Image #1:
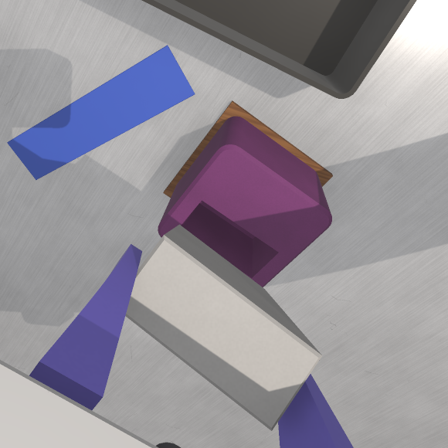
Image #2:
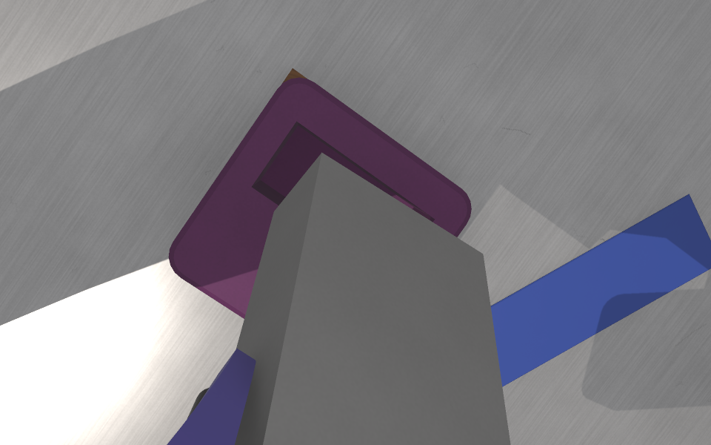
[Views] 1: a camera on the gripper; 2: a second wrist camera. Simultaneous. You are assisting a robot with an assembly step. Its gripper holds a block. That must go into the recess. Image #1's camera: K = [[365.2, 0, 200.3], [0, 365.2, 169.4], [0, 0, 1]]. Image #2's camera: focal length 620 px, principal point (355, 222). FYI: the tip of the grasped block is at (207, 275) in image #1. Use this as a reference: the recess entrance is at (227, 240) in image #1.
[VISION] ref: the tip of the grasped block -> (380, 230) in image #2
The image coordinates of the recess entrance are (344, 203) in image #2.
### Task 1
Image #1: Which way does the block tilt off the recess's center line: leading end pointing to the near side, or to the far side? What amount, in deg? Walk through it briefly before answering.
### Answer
If it were straight, the block would be seen about 42° from end-on
It's seen about 10° from end-on
Its back end leans 42 - 10 = 32° to the near side, so its leading end points to the far side
Answer: 32° to the far side
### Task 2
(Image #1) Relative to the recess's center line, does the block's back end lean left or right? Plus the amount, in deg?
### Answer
4° right
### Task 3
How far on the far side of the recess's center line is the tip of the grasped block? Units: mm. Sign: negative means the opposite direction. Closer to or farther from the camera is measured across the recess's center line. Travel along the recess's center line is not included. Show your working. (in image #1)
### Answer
Leading end at (207, 275), recess at (227, 240)
Gap along the axis ≈ 35.1 mm
Pushed straight in, it lands at (215, 233)
Its miss has a component of 4.7 px to the near side
Scale that way ≈ 1.43 px/mm
Offset = 4.7 / 1.43 = 3.3 mm
Answer: -3.3
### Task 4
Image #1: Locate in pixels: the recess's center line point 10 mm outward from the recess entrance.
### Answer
(226, 251)
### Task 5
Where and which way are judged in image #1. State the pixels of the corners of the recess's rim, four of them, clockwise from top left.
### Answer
(201, 200), (278, 252), (251, 278), (177, 229)
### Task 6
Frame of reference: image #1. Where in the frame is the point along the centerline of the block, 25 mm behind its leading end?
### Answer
(209, 285)
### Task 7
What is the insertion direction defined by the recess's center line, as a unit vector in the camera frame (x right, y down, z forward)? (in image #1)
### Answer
[0.14, -0.42, 0.90]
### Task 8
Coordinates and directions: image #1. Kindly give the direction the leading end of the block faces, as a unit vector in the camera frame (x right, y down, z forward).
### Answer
[-0.01, 0.11, 0.99]
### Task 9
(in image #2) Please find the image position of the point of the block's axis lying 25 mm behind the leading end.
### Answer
(376, 298)
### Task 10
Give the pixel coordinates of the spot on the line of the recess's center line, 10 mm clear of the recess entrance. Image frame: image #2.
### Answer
(346, 206)
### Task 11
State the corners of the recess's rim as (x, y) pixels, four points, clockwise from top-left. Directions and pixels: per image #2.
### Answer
(296, 121), (434, 219), (390, 281), (251, 186)
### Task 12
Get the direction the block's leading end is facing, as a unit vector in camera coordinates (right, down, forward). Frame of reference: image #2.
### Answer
[0.07, -0.62, 0.78]
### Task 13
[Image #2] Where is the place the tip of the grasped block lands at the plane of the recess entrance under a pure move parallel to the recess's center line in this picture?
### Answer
(367, 216)
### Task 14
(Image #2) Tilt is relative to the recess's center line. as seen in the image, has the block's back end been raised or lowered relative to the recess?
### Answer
it's been lowered.
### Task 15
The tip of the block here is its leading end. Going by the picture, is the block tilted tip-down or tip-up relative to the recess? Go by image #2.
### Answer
tip-up
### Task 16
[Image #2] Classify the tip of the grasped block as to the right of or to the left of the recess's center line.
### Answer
right
